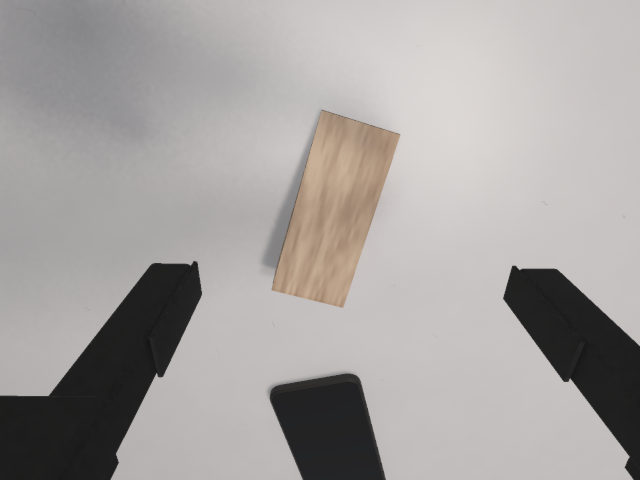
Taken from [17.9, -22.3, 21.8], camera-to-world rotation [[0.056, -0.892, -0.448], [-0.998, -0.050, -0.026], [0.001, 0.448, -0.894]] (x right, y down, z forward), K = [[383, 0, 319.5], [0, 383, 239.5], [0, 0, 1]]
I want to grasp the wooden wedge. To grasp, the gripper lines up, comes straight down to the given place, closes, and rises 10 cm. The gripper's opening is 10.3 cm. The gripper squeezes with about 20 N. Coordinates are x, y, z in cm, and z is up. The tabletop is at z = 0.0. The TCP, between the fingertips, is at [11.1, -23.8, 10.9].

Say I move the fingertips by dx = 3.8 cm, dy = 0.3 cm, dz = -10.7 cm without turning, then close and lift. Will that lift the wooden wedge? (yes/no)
no

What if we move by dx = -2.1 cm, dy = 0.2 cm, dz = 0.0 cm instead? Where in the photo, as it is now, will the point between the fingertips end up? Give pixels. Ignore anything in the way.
[342, 329]

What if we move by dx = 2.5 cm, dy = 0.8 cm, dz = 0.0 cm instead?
[335, 209]
